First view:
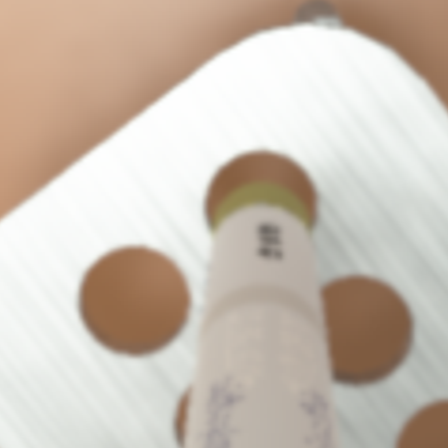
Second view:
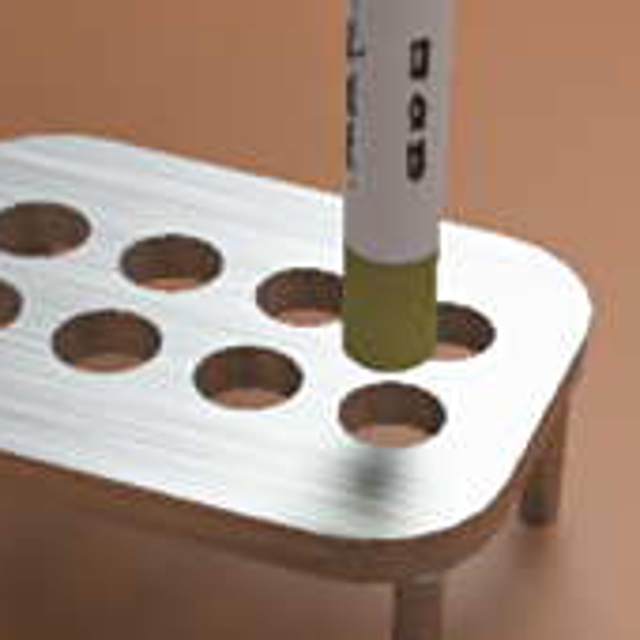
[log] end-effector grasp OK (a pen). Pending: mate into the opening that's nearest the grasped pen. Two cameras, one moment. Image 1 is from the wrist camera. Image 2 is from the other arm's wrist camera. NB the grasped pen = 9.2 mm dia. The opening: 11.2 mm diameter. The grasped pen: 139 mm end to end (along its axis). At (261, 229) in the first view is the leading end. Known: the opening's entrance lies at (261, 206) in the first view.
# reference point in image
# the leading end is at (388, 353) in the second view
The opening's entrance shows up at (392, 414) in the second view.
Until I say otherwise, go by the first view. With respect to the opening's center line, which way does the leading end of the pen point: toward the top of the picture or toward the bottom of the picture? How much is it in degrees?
0 degrees
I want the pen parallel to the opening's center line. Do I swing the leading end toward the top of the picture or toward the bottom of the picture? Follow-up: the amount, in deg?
0 degrees
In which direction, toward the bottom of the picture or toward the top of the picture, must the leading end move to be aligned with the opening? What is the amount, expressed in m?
Up, 0.0011 m
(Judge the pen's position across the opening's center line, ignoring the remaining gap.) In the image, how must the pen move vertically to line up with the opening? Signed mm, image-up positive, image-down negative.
+1.1 mm
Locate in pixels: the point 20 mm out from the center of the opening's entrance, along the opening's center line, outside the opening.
(261, 244)
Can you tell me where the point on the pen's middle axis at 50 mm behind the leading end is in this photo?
(261, 355)
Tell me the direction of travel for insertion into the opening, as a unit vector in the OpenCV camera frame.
[0.00, -0.14, 0.99]
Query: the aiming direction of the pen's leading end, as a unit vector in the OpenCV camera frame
[0.00, -0.14, 0.99]
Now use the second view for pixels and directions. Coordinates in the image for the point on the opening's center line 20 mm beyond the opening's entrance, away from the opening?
(398, 248)
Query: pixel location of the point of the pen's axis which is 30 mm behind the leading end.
(396, 87)
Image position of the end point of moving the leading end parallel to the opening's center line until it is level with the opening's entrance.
(386, 408)
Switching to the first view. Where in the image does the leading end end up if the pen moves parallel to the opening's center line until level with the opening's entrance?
(261, 216)
